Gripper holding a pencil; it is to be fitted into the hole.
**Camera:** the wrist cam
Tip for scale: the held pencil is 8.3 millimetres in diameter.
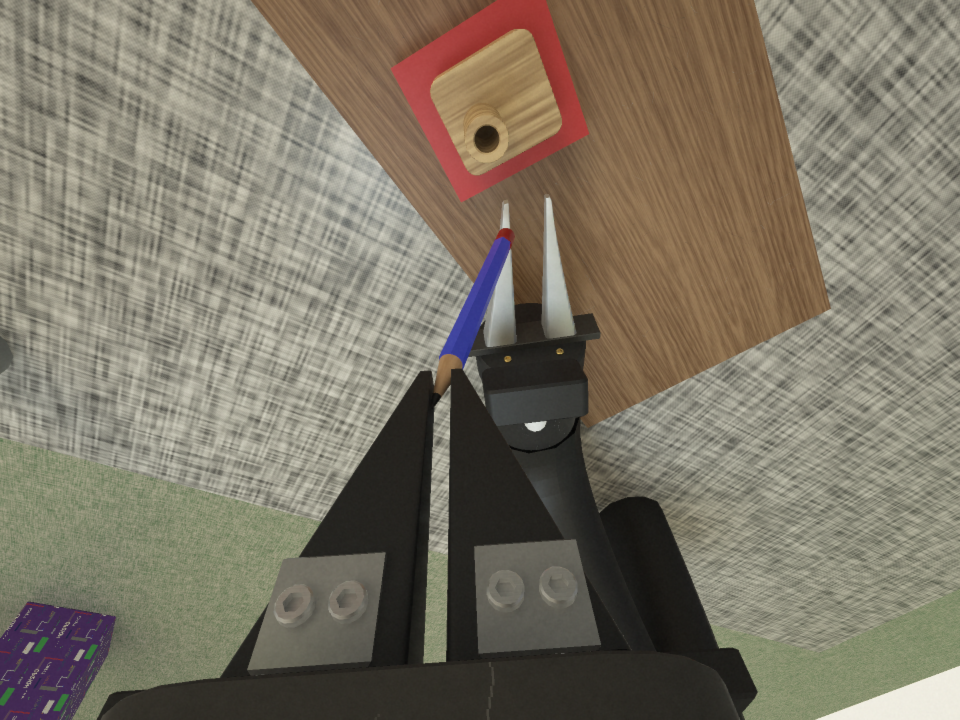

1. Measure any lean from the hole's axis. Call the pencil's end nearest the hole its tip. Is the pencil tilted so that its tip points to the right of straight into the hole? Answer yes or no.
yes
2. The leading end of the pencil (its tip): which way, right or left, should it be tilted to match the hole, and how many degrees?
Left, 13.8°
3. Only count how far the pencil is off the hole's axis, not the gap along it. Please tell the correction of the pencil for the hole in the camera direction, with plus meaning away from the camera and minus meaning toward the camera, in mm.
-39 mm
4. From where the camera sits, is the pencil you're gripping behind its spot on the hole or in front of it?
Behind
